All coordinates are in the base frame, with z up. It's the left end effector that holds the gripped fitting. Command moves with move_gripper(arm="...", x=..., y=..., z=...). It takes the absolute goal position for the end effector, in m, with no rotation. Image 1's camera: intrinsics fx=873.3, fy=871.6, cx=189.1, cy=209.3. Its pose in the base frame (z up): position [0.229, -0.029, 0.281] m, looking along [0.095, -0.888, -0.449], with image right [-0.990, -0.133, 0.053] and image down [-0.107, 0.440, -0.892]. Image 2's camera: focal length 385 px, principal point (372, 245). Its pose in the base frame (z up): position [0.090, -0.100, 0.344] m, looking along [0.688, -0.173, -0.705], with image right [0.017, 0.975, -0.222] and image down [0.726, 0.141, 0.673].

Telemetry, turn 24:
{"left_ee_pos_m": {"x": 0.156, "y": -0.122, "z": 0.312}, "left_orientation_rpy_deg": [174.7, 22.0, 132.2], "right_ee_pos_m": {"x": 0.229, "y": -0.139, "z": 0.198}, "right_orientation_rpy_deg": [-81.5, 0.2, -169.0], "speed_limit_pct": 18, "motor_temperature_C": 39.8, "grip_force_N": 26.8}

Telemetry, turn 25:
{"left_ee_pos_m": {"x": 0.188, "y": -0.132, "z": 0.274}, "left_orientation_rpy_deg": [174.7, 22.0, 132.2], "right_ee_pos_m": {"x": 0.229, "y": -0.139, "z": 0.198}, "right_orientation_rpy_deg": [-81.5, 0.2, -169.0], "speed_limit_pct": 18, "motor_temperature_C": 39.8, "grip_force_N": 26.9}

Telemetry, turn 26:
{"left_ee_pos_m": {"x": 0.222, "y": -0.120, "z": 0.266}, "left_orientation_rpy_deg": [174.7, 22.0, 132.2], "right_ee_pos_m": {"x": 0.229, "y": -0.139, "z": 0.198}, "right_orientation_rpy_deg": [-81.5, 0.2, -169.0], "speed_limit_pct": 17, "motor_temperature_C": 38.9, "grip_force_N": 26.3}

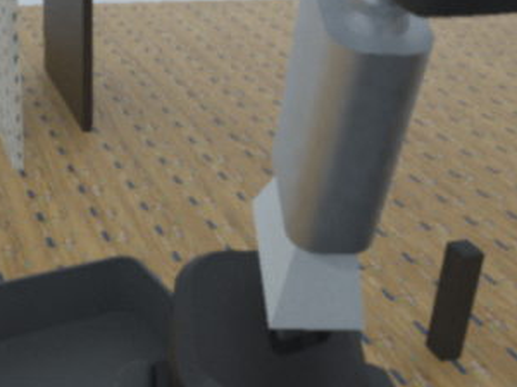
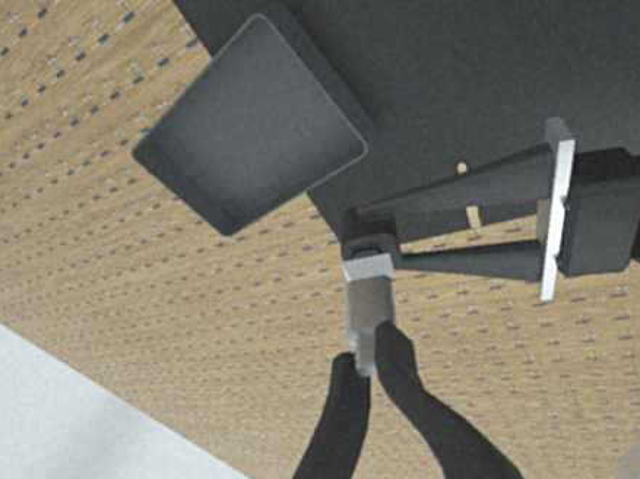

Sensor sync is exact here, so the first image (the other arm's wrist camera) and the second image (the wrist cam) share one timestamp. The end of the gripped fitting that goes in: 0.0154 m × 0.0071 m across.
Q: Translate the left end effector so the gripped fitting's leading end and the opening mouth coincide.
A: move_gripper(arm="left", x=0.222, y=-0.120, z=0.264)
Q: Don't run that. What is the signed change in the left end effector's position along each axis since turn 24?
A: {"x": 0.066, "y": 0.002, "z": -0.046}
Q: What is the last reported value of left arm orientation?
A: [174.7, 22.0, 132.2]
